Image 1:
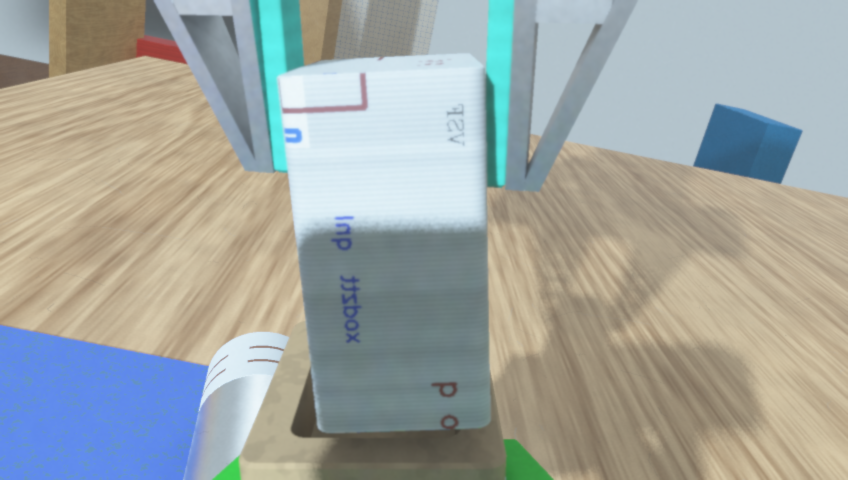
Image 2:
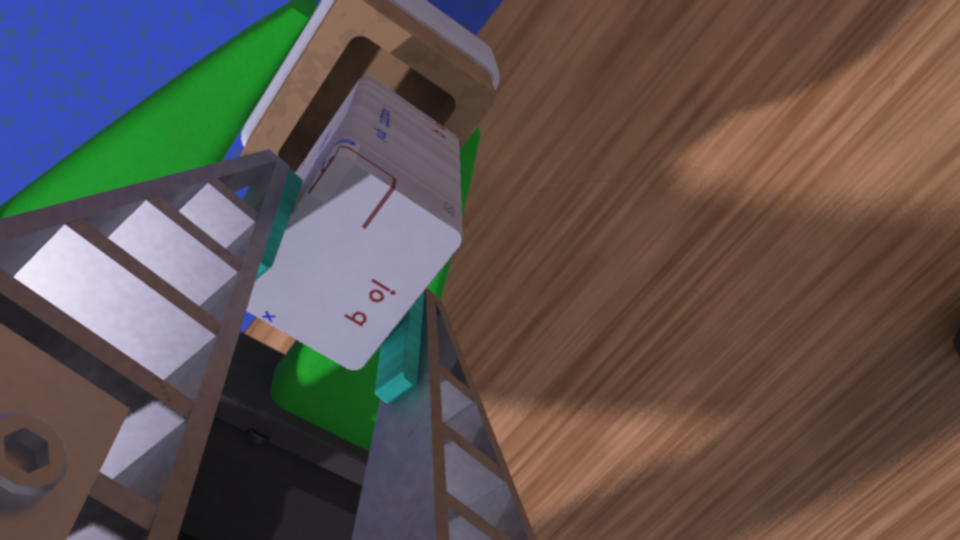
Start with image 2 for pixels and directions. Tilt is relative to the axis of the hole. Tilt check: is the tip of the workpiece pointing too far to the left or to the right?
right

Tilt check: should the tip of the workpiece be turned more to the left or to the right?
left

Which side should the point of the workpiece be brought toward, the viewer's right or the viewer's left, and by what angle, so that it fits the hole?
The viewer's left, 2.3°

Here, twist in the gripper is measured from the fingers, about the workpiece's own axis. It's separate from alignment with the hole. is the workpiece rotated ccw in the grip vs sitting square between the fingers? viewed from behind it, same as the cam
yes

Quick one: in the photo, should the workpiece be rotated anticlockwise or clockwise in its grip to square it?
It should be rotated clockwise in its grip.

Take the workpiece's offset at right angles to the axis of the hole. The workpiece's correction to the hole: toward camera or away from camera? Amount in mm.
Toward camera, 4.7 mm.

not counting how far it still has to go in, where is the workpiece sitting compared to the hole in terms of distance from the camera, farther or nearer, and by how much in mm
farther, 4.7 mm

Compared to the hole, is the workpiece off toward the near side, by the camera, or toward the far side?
Toward the far side, 4.7 mm.

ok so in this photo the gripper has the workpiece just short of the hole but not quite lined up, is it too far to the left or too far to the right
too far to the right

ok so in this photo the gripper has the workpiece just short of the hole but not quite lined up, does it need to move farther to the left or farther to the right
farther to the left

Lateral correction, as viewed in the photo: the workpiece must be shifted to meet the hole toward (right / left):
Left
